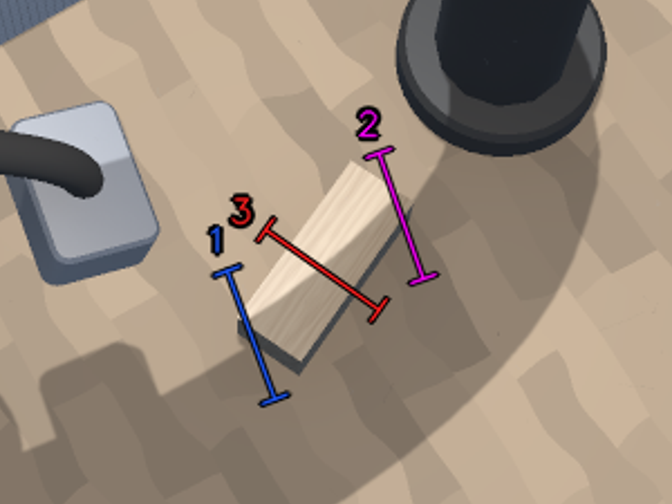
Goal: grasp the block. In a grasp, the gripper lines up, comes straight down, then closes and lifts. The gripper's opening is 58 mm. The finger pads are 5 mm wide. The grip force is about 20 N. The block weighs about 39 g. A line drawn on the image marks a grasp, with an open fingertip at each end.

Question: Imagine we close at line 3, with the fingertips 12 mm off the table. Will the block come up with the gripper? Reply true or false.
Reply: true
